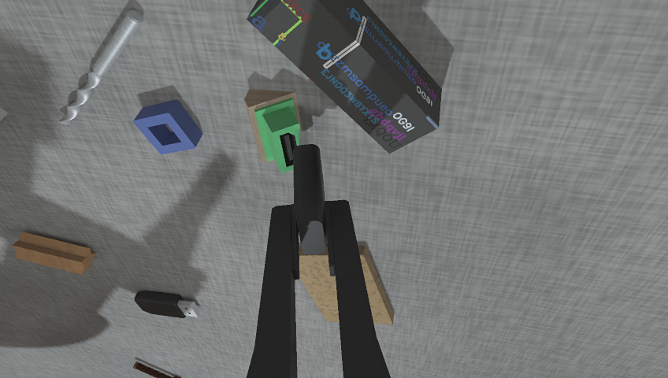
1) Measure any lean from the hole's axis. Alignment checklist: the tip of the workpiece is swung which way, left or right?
right
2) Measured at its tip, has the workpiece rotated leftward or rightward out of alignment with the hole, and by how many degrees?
Rightward, 20°
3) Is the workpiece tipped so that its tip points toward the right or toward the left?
Its tip points toward the right.
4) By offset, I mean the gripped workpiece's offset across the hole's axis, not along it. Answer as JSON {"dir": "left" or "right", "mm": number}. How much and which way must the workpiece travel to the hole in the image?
{"dir": "left", "mm": 5.6}
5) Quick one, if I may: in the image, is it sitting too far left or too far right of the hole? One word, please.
right
